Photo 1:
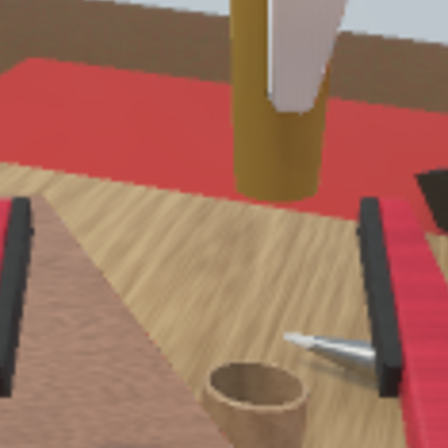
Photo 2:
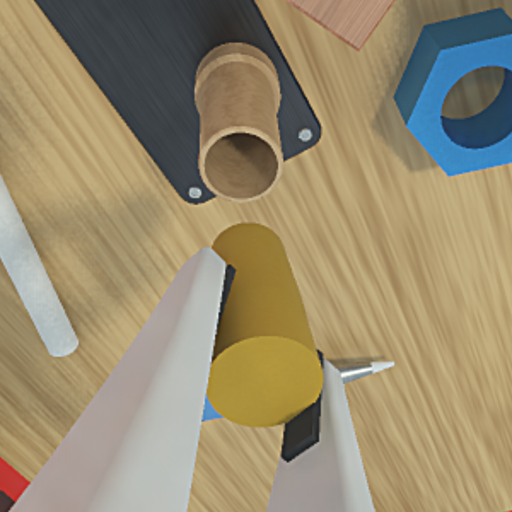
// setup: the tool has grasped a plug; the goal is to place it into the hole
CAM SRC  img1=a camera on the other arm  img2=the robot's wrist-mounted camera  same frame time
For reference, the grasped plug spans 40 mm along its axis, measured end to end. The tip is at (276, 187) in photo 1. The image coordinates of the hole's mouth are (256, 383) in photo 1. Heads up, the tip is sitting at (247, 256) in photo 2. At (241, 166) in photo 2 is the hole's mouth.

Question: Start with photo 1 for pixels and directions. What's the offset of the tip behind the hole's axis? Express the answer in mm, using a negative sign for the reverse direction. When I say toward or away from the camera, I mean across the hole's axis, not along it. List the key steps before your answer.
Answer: Photo 1: tip at (276, 187), hole at (256, 383)
Photo 2: tip at (247, 256), hole at (241, 166)
Let g be the gap along the axis, d the offset away from photo 1's camera, and s the offset to the right in photo 1
s ≈ -0.7 mm
In photo 1 it looks 34.3 mm out along the axis: 0.9 g + 0.43 d = 34.3
In photo 2 it looks 17.3 mm out along the axis: 0.47 g + 0.76 d + 0.44 s = 17.3
Solving: g = 38.4 mm, d = -0.6 mm
So: -0.6
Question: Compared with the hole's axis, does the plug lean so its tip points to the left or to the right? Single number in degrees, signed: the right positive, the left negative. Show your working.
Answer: Tip at (276, 187)
10 mm back along its center line: (278, 133)
If it were straight, that would be at (283, 133)
The difference has a component of 4.6 px to the left
At about 5.67 px/mm, that's 4.6 / 5.67 = 0.8 mm
Its tail end leans asin(0.8 / 10) = 5° that way, so its tip points to the right
So: 5
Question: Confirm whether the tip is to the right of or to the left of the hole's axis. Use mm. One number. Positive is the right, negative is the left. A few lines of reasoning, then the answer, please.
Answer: Tip at (276, 187), hole at (256, 383)
Gap along the axis ≈ 38.3 mm
Pushed straight in, it lands at (252, 384)
Its miss has a component of 3.6 px to the left
Scale that way ≈ 5.37 px/mm
Offset = 3.6 / 5.37 = 0.7 mm
So: -0.7
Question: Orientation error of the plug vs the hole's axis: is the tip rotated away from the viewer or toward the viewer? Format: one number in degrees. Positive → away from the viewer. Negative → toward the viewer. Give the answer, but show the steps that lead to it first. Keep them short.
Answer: If it were straight, the plug would be seen about 73° from end-on
It's seen about 70° from end-on
Its tail end leans 73 - 70 = 3° toward the viewer, so its tip points away from the viewer
So: 3
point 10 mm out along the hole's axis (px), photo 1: (262, 333)
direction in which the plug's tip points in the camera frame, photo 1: [-0.01, 0.95, 0.30]
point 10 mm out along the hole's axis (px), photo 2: (242, 187)
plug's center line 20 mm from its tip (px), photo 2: (255, 312)
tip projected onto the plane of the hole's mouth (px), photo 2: (242, 163)
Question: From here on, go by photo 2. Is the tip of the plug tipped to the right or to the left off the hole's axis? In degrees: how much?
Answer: left, 2°
